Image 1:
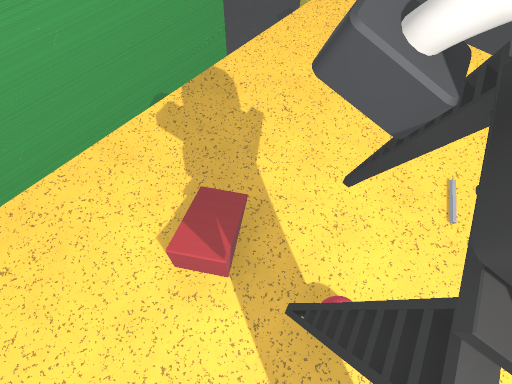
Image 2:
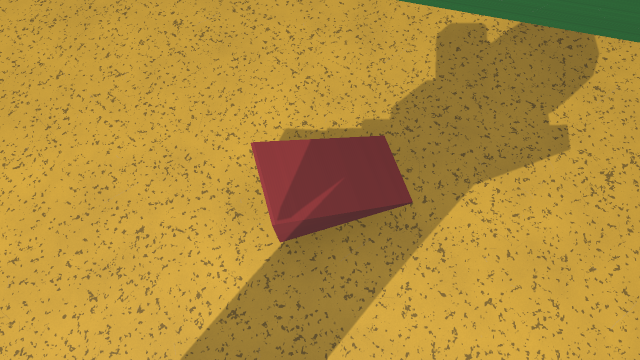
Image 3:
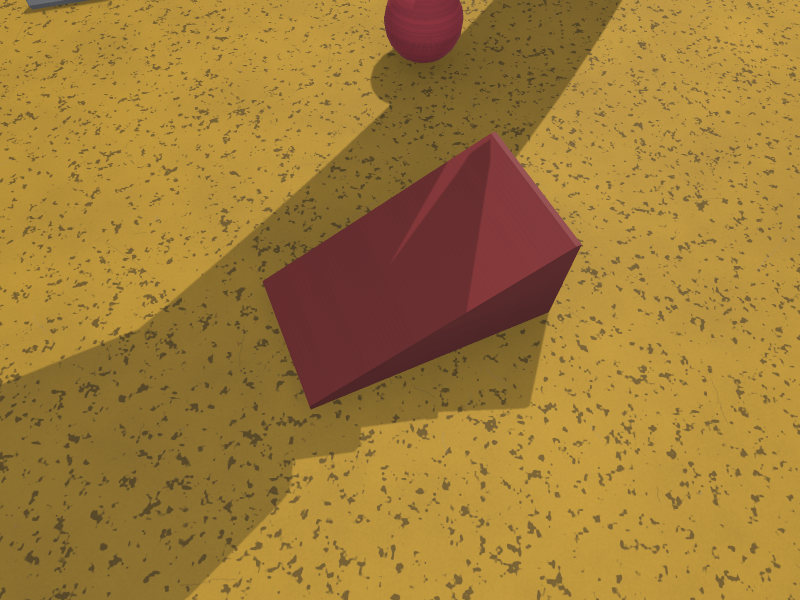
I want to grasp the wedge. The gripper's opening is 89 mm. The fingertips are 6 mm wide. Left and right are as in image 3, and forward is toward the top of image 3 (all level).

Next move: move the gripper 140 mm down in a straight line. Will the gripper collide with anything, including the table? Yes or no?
Yes
